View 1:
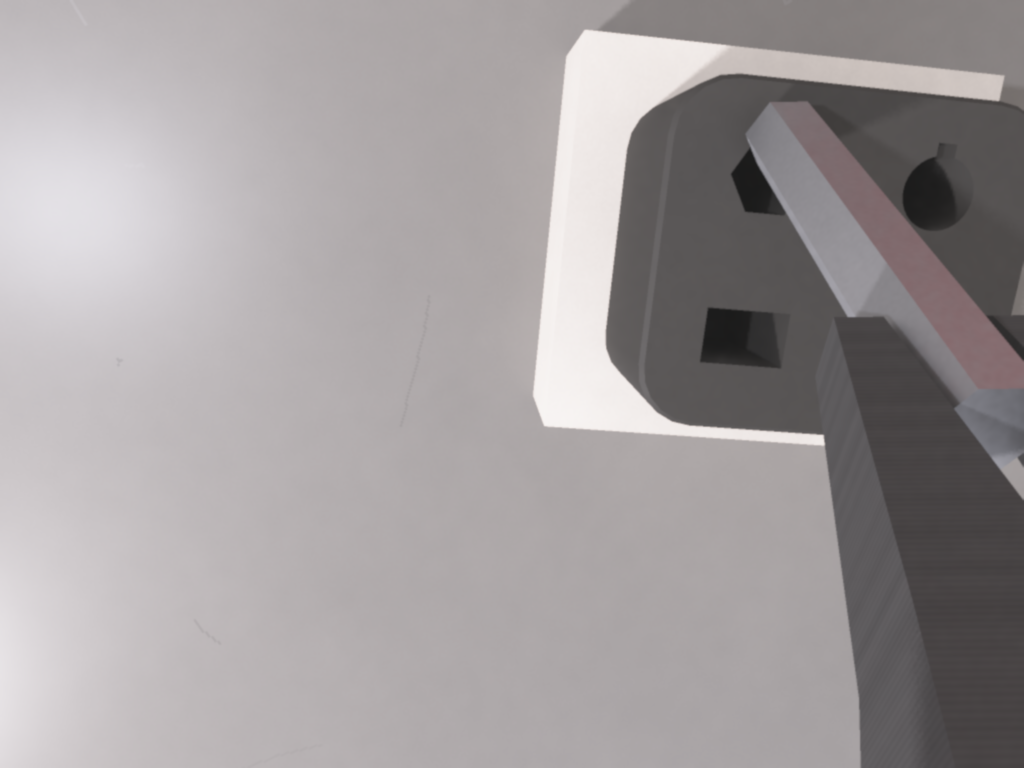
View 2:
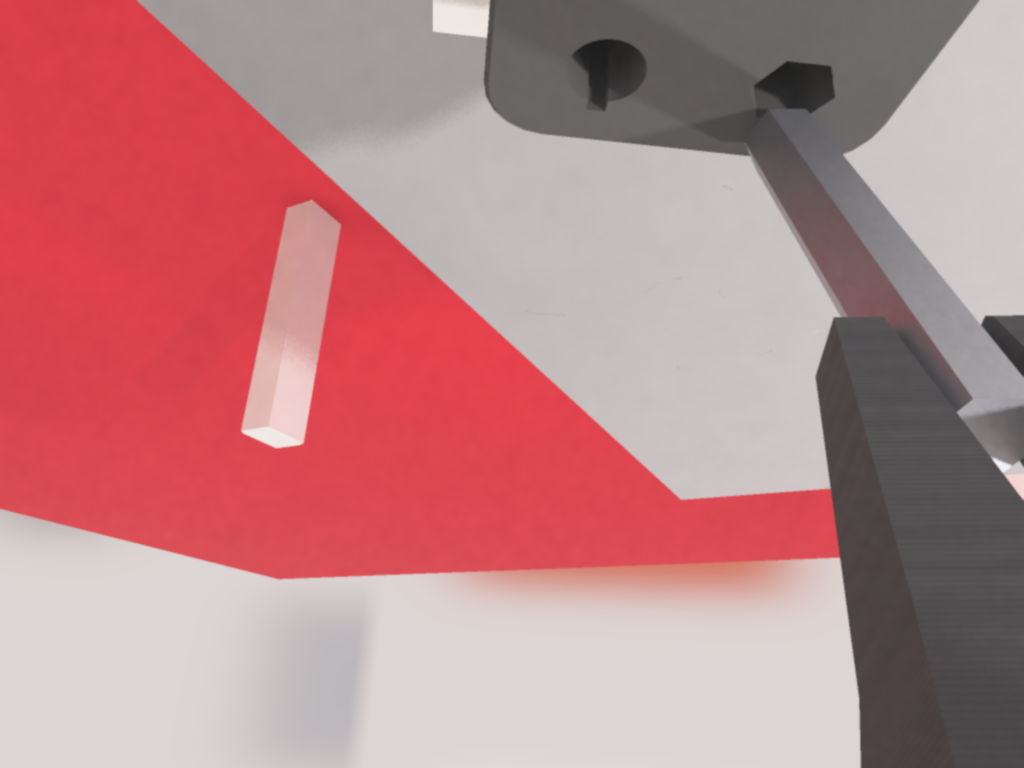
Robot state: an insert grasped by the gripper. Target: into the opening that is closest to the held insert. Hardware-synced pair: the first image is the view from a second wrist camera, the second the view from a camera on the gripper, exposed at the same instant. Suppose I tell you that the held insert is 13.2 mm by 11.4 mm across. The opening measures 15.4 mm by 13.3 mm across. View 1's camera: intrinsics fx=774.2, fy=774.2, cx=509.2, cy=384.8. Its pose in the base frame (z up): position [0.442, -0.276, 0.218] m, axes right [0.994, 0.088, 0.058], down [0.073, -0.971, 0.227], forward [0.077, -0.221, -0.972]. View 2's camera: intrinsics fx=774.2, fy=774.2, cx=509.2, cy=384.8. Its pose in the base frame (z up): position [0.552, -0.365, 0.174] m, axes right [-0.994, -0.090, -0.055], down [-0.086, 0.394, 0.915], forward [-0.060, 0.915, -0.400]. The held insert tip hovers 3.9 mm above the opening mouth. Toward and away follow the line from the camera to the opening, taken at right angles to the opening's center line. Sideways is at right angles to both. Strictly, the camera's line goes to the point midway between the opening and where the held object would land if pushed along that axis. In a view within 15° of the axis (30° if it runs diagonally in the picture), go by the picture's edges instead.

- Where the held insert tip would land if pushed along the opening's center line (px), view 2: [778, 123]
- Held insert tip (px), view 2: [780, 140]
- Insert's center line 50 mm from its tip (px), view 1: [885, 281]
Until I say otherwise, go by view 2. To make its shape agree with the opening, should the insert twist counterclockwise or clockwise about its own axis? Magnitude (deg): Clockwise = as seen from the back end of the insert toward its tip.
Clockwise, 6.6 degrees
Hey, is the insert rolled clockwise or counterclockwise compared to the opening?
Counterclockwise
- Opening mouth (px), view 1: [770, 177]
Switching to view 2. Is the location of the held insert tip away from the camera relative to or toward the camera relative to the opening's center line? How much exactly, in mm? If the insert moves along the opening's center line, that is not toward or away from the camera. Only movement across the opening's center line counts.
Away, 7 mm
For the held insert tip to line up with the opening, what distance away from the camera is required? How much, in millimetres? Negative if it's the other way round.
-7
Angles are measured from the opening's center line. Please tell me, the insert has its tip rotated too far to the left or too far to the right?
Too far to the left.
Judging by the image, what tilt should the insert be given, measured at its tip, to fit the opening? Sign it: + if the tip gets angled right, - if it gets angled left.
12.5°
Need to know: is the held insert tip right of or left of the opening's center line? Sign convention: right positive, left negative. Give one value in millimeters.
-3
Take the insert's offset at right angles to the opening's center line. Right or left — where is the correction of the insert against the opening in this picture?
Right
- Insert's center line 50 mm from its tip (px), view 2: [882, 290]
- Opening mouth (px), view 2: [792, 92]
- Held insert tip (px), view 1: [781, 133]
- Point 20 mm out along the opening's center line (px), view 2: [803, 185]
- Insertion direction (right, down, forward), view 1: [-0.06, -0.23, 0.97]
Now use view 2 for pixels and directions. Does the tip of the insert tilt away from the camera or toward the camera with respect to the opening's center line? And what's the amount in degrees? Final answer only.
Away, 23.9 degrees
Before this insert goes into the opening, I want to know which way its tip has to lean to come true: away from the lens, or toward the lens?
Toward the lens
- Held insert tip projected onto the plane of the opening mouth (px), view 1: [773, 135]
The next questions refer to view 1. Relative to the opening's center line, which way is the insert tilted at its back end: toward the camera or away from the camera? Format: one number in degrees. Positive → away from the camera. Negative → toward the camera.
-7.5
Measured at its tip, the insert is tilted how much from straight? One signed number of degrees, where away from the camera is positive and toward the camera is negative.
+7.5°
